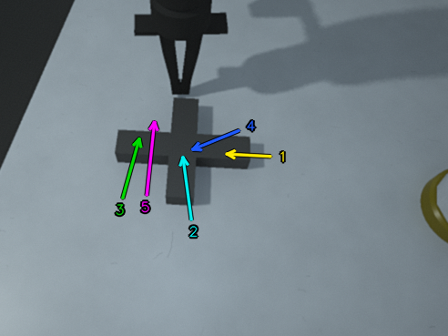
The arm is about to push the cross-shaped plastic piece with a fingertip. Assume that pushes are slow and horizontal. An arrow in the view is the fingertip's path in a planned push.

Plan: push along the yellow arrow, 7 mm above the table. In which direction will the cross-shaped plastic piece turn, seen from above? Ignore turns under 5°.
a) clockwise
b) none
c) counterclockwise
b
